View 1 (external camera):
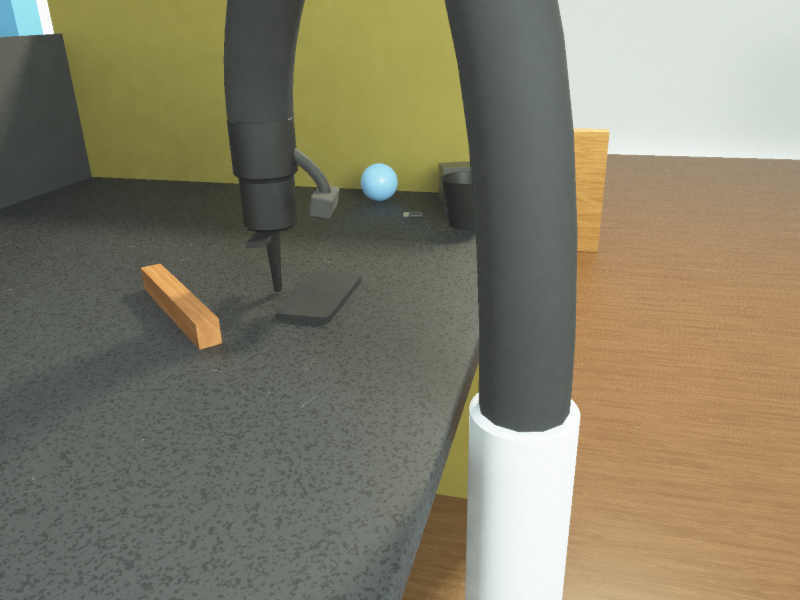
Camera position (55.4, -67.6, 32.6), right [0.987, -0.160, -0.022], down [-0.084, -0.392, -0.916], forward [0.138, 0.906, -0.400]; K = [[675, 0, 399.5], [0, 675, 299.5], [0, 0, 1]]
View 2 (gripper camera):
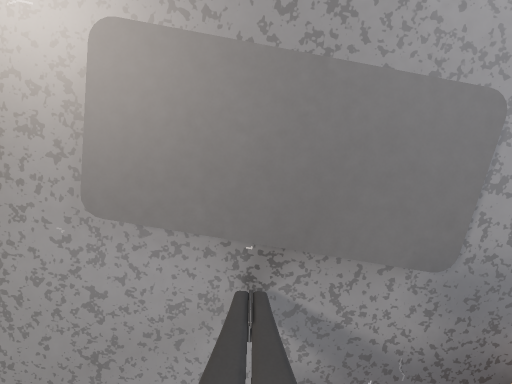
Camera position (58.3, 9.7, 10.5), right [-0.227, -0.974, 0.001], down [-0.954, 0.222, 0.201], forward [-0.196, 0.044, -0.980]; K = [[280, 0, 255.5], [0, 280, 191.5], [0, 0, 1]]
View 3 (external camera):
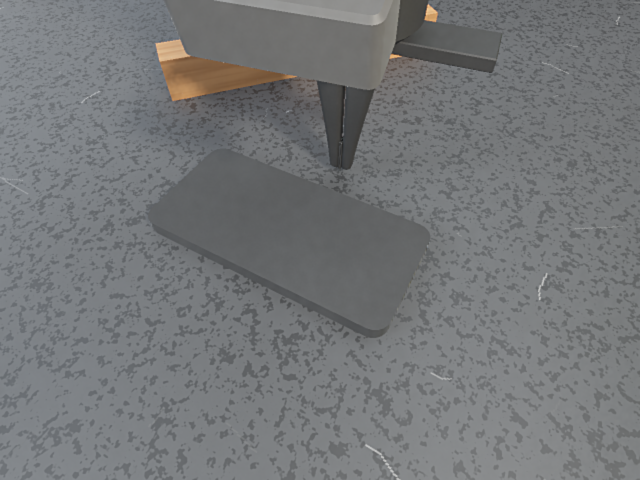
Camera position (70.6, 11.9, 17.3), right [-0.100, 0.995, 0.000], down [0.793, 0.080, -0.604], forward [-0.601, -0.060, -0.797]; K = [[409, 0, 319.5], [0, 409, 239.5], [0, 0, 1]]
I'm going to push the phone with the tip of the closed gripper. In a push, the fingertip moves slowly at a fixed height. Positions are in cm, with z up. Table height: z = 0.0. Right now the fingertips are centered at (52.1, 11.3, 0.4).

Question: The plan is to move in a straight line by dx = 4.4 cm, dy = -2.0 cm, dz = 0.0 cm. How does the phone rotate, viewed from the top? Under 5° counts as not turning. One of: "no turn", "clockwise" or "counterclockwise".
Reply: no turn

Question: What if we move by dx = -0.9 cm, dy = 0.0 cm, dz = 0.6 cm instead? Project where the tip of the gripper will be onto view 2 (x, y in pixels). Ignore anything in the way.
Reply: (255, 327)
